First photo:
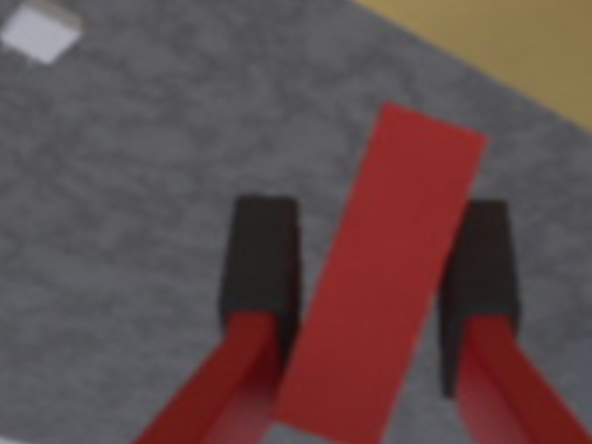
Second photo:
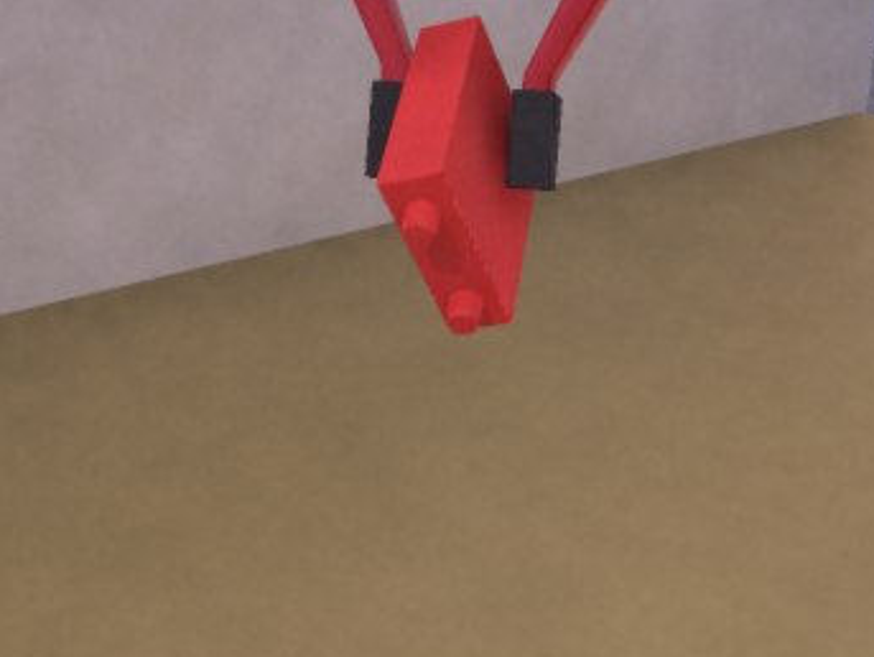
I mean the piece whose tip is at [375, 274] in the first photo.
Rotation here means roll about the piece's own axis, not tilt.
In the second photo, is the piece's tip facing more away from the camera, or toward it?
Toward
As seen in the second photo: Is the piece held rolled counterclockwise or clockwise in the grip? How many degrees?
Counterclockwise, 19 degrees
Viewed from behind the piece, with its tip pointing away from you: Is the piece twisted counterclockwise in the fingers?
No
